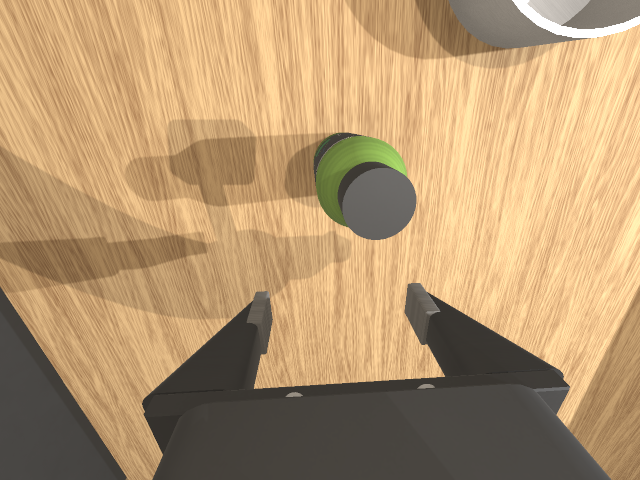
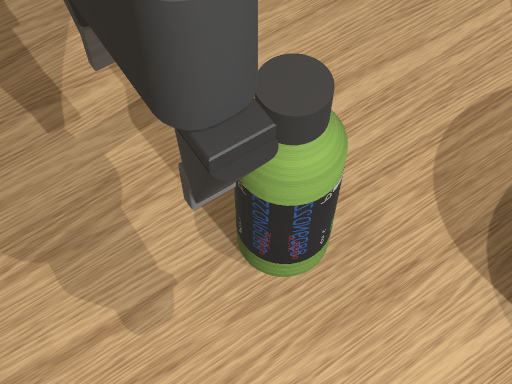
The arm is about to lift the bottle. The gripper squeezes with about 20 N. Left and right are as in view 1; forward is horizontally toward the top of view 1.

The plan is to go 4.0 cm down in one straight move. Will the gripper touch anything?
No.
